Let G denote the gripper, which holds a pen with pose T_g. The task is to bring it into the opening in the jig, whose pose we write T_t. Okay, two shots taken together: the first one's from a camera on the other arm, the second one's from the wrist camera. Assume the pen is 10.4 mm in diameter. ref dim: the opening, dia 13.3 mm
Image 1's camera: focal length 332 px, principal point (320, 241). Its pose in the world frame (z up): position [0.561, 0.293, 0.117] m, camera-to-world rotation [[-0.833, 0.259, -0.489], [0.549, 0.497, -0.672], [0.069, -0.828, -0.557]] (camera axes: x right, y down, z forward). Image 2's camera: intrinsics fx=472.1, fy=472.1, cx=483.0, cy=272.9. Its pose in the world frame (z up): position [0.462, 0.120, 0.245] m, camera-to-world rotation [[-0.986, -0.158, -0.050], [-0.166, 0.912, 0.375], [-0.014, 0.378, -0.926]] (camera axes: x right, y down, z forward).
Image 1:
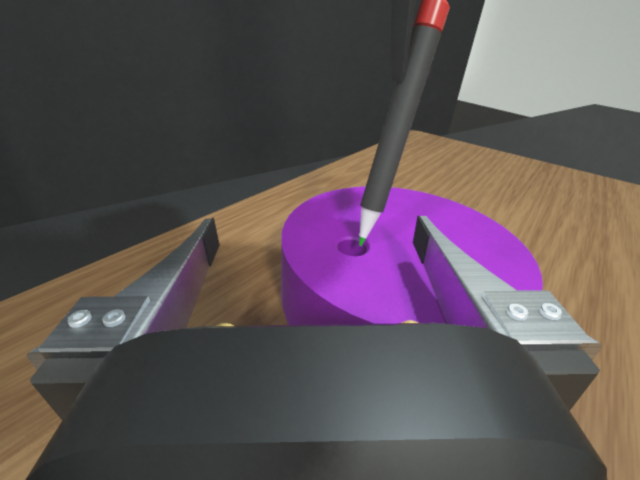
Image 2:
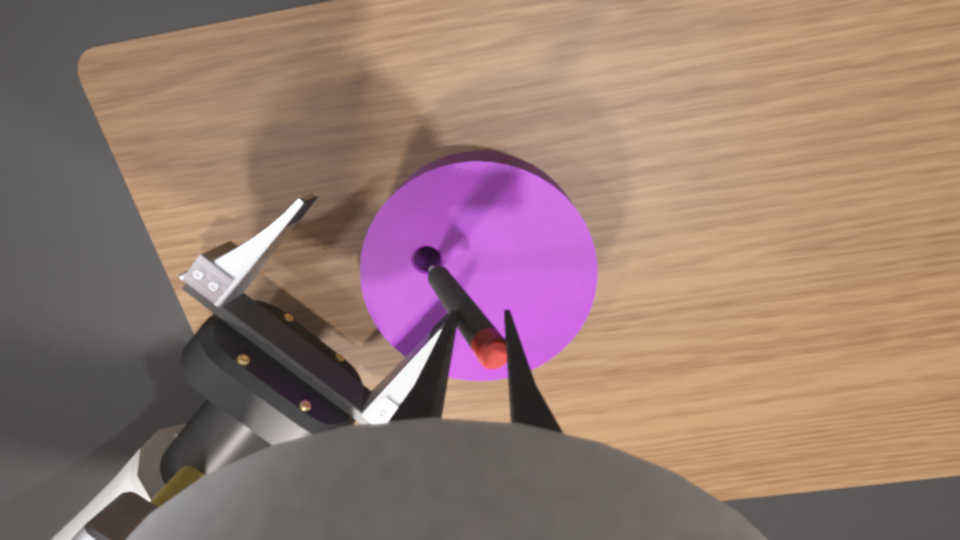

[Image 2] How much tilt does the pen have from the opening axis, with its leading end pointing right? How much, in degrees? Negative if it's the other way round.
-16

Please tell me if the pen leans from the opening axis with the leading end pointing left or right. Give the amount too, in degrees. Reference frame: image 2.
left, 16 degrees

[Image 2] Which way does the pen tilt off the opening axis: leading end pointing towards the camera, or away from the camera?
away

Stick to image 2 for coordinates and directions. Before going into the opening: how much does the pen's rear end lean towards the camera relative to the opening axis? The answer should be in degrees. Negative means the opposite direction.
10

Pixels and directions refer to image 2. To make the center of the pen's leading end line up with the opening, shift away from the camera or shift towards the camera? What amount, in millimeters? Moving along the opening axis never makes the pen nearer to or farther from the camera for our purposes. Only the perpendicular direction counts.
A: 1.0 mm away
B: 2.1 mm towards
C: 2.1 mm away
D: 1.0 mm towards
B

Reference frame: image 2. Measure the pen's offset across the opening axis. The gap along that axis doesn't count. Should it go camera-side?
Yes.
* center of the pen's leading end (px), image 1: (360, 245)
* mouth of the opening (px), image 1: (352, 245)
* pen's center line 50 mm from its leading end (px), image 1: (396, 129)
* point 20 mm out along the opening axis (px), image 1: (358, 205)
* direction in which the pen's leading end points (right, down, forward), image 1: [-0.25, 0.92, 0.30]
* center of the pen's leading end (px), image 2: (431, 266)
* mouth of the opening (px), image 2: (427, 259)
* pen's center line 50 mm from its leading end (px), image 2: (457, 303)
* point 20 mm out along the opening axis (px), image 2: (421, 275)
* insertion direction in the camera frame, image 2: [0.01, -0.38, 0.93]
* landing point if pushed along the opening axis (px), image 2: (431, 265)
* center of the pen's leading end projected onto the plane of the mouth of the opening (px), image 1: (359, 247)
